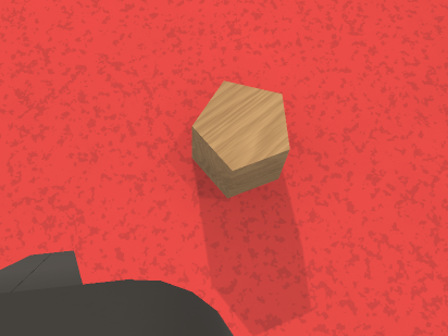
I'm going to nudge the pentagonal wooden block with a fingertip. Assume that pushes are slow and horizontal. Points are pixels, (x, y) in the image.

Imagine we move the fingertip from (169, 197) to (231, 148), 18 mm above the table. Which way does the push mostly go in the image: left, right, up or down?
right

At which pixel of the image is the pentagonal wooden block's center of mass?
(240, 140)

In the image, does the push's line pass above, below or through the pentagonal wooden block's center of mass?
Through it

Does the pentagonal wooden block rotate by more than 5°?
No.
